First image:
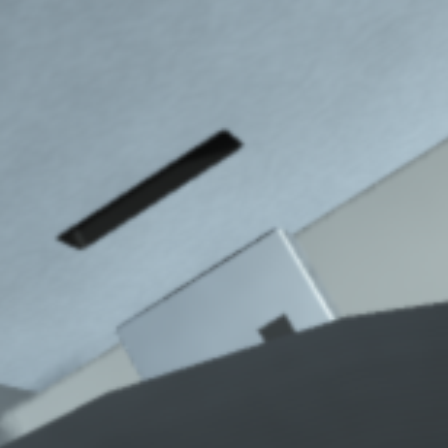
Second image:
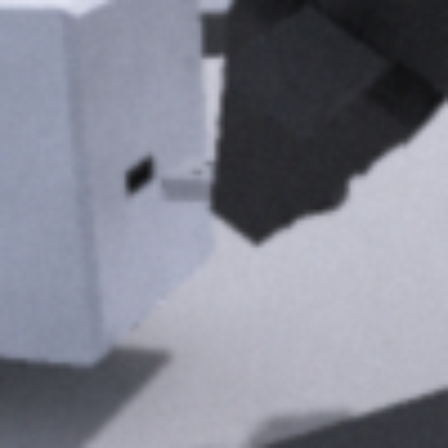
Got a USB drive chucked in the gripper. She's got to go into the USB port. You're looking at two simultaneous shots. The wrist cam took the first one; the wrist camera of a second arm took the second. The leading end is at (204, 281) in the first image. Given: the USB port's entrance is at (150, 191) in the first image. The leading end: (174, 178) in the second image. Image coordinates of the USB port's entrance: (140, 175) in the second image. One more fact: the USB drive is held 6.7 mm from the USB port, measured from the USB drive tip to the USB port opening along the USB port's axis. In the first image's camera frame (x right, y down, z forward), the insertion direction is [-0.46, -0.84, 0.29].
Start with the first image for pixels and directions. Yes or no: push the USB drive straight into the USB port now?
Yes. It's lined up and straight, so guide it straight in.
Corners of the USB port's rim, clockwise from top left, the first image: (53, 238), (224, 127), (246, 145), (81, 251)
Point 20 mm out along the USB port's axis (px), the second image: (243, 181)
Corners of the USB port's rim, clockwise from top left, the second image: (125, 172), (152, 152), (154, 178), (127, 199)
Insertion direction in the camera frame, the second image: [-0.94, -0.08, 0.33]
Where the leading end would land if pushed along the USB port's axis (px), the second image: (140, 176)
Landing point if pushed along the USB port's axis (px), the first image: (153, 191)
